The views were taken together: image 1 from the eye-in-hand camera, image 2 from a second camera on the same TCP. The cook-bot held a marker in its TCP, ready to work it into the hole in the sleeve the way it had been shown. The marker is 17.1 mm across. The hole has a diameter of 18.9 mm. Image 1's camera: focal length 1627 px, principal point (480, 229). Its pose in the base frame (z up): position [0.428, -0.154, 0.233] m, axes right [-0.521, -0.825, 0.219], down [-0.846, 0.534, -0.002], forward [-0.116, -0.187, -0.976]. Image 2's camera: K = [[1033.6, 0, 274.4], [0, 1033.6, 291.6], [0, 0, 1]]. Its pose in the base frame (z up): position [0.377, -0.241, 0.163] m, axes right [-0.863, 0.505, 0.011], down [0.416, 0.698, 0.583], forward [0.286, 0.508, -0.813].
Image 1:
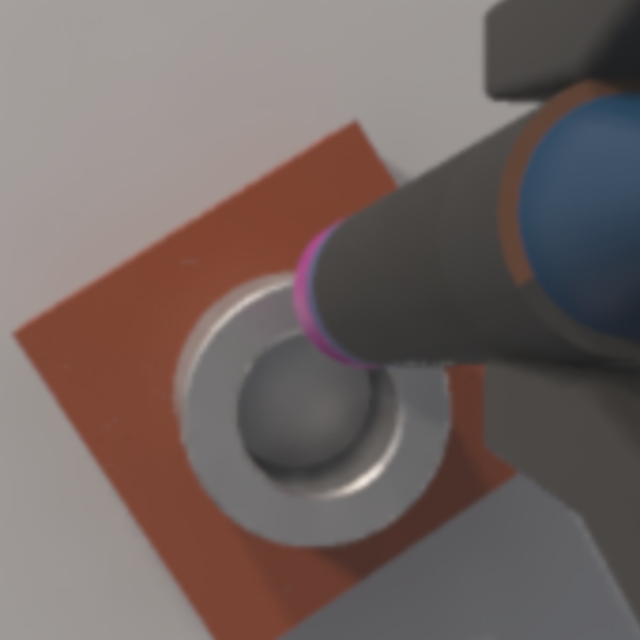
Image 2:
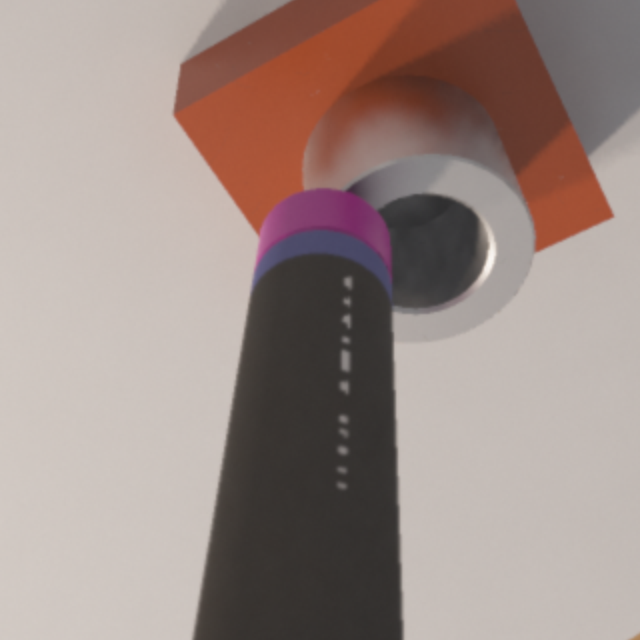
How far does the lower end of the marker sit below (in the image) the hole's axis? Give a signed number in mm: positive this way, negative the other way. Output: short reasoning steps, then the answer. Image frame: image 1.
Leading end at (366, 293), hole at (319, 412)
Gap along the axis ≈ 4.6 mm
Pushed straight in, it lands at (361, 291)
Its miss has a component of 120.1 px toward the top of the picture
Scale that way ≈ 8.6 px/mm
Offset = 120.1 / 8.6 = 14.0 mm
=> -14.0
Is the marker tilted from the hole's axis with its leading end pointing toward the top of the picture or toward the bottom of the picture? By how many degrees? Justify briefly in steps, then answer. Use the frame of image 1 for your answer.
Leading end at (366, 293)
50 mm back along its center line: (470, 263)
If it were straight, that would be at (457, 315)
The difference has a component of 51.2 px toward the top of the picture
At about 11.9 px/mm, that's 51.2 / 11.9 = 4.3 mm
Its back end leans asin(4.3 / 50) = 5° that way, so its leading end points toward the bottom of the picture
=> down, 5°
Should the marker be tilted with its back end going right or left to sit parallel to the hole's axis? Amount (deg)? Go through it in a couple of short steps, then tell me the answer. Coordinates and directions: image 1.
Leading end at (366, 293)
50 mm back along its center line: (470, 263)
If it were straight, that would be at (457, 315)
The difference has a component of 13.5 px right
At about 11.64 px/mm, that's 13.5 / 11.64 = 1.2 mm
Its back end leans asin(1.2 / 50) = 1° that way, so its leading end points left
=> left, 1°
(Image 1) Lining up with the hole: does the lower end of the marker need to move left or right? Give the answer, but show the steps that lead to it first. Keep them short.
Leading end at (366, 293), hole at (319, 412)
Gap along the axis ≈ 4.6 mm
Pushed straight in, it lands at (361, 291)
Its miss has a component of 42.0 px right
Scale that way ≈ 8.55 px/mm
Offset = 42.0 / 8.55 = 4.9 mm
=> left
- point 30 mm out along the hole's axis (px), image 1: (356, 445)
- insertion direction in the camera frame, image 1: [-0.22, 0.00, 0.98]
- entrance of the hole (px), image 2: (421, 256)
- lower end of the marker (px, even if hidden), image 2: (324, 242)
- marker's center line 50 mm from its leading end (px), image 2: (305, 526)
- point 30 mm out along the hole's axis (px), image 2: (455, 401)
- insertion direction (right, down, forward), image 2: [-0.01, -0.58, 0.81]
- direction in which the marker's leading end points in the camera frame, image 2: [0.07, -0.56, 0.83]
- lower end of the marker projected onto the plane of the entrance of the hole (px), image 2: (322, 223)
